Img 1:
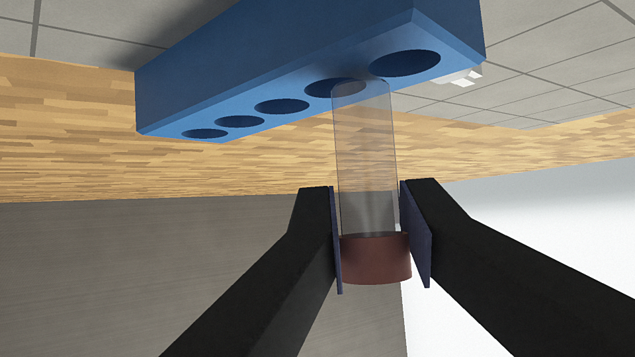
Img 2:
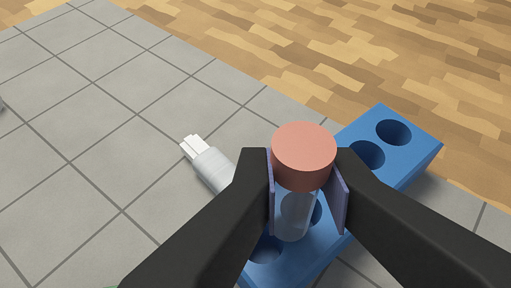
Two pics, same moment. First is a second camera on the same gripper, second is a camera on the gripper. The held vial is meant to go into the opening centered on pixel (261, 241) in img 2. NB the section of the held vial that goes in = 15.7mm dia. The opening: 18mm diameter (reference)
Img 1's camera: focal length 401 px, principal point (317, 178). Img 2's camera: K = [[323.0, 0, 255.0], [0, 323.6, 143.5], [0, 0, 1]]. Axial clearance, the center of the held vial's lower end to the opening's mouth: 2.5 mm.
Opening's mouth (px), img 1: (403, 64)
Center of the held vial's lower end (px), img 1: (359, 85)
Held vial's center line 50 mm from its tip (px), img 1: (374, 275)
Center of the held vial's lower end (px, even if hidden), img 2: (288, 224)
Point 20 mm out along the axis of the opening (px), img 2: (263, 219)
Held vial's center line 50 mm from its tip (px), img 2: (303, 145)
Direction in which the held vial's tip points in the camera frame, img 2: [-0.01, 0.64, 0.76]
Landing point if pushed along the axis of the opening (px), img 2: (287, 226)
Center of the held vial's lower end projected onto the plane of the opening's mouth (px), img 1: (359, 76)

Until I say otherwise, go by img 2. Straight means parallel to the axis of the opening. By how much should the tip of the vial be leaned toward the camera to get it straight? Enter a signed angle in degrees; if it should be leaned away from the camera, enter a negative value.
-2°

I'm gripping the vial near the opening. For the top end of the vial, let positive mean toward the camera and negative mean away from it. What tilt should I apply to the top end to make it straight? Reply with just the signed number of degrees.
2

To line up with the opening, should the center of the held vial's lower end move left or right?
Left

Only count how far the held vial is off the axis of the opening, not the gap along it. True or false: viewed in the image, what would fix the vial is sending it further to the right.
False

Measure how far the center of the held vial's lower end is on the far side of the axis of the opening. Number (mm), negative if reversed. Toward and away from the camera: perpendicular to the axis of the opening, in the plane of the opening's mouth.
8

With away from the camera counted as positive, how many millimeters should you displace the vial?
-8 mm
